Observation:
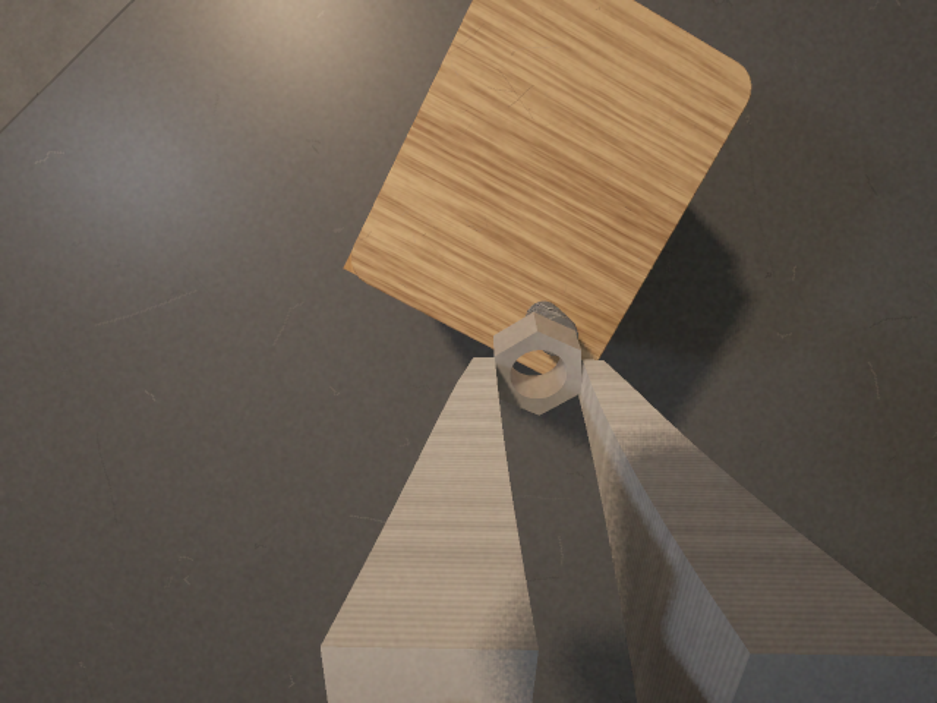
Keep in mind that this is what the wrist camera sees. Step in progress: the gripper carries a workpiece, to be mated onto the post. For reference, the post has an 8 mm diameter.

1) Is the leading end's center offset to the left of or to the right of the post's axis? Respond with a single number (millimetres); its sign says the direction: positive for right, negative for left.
-7
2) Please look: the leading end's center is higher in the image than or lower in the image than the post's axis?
Higher
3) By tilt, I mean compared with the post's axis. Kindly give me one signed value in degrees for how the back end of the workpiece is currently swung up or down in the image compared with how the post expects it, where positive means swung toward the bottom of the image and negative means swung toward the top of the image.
+17°
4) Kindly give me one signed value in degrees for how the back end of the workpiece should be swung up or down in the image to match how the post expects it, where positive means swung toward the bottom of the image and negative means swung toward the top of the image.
-17°
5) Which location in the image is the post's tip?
[558, 336]
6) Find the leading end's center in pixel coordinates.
[534, 352]
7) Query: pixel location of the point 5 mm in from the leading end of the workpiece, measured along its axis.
[537, 368]
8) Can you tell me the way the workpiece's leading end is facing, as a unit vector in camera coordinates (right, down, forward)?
[0.00, -0.49, 0.87]
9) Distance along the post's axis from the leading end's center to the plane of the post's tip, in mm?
Hard to tell when looking along the axis: probably 9 to 22 mm. A side view would settle it.
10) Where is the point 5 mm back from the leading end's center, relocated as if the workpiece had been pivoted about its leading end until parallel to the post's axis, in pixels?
[537, 359]
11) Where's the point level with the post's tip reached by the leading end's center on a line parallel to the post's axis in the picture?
[523, 332]
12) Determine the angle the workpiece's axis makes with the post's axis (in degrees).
17°
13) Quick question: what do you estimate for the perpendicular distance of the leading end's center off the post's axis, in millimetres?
7 mm
